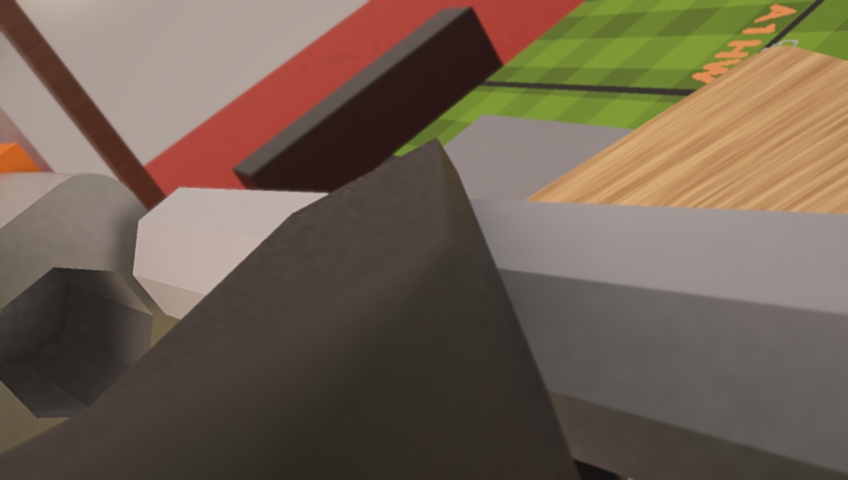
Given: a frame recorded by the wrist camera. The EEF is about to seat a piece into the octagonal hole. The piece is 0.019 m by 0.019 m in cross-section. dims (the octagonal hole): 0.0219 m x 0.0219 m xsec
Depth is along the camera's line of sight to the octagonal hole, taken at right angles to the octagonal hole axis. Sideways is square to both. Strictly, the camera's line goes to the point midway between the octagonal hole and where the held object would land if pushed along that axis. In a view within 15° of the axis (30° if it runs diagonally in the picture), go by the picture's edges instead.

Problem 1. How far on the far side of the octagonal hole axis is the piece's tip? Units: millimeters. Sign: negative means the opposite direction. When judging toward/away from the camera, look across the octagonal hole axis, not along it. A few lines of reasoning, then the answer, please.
Leading end at x=197, y=252, octagonal hole at x=77, y=343
Gap along the axis ≈ 5.3 mm
Pushed straight in, it lands at x=184, y=250
Its miss has a component of 66.3 px further from the camera
Scale that way ≈ 6.42 px/mm
Offset = 66.3 / 6.42 = 10.3 mm
So: 10.3

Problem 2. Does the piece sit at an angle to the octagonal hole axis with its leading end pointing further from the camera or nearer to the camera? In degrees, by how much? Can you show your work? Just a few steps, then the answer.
Leading end at x=197, y=252
50 mm back along its center line: x=378, y=286
If it were straight, that would be at x=378, y=287
The difference has a component of 0.6 px nearer to the camera
At about 7.77 px/mm, that's 0.6 / 7.77 = 0.1 mm
Its rear end leans asin(0.1 / 50) = 0° that way
So: 0°

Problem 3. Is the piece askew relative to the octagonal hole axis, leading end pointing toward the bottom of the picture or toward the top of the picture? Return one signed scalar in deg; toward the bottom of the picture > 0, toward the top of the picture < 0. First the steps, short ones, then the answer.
Leading end at x=197, y=252
50 mm back along its center line: x=378, y=286
If it were straight, that would be at x=378, y=287
The difference has a component of 0.4 px toward the top of the picture
At about 9.29 px/mm, that's 0.4 / 9.29 = 0.0 mm
Its rear end leans asin(0.0 / 50) = 0° that way
So: 0

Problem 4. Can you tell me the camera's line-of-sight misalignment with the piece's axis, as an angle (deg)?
23°

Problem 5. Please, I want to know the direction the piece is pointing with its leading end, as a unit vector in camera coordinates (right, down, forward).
[-0.58, -0.06, 0.81]

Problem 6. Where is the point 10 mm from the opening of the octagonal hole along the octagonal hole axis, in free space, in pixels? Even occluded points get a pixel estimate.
x=98, y=354

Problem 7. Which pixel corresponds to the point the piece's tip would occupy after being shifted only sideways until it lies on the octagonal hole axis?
x=88, y=349
